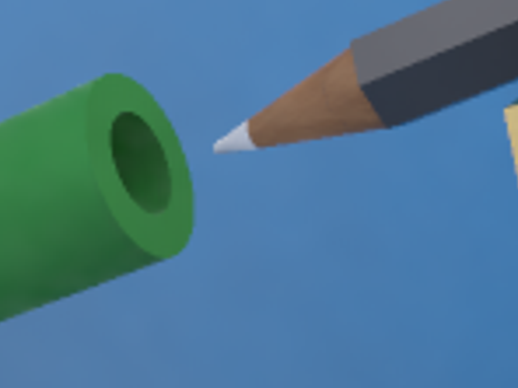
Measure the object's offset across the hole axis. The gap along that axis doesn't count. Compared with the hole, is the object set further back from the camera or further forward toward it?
Further forward

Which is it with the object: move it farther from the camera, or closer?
Move it farther from the camera, 4.1 mm.

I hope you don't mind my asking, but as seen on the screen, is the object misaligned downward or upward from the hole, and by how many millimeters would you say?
Downward, 1.4 mm
